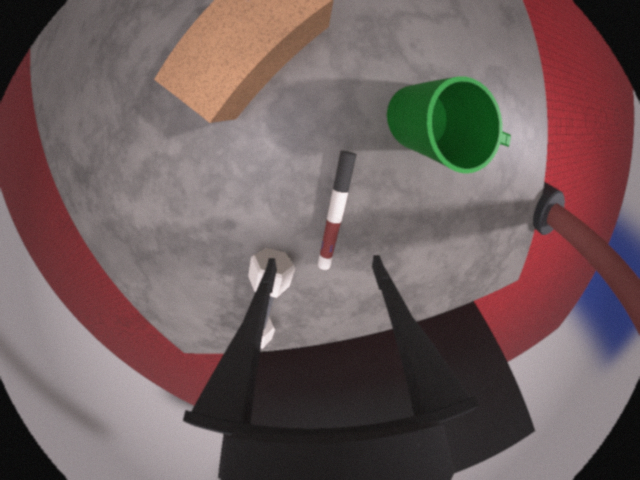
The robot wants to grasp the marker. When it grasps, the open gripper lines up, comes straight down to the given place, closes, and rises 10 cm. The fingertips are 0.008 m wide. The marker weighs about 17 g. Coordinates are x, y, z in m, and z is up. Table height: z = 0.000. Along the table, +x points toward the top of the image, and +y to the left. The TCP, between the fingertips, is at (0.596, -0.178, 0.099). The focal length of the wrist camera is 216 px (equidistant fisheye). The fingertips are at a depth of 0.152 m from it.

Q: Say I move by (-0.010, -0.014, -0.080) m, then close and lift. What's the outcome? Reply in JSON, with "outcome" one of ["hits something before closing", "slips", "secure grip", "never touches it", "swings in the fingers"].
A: {"outcome": "never touches it"}

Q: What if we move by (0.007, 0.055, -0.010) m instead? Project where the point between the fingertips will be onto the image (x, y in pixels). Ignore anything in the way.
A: (251, 247)

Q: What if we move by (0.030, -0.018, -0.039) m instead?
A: (346, 202)
